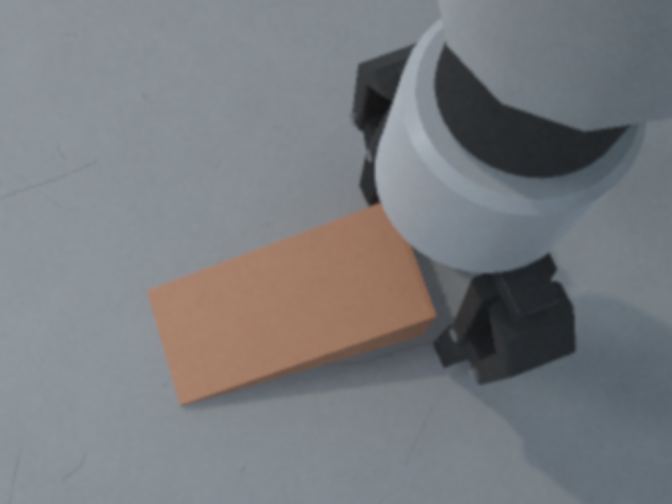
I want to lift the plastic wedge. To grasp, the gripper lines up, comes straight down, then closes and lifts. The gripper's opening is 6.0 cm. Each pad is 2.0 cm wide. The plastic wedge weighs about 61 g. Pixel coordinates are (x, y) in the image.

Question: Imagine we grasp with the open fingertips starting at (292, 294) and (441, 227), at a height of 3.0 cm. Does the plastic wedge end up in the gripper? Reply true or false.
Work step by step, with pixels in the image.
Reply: Way in: clear.
Between the pads: nothing. They close 0.4 cm short of it.
Answer: false
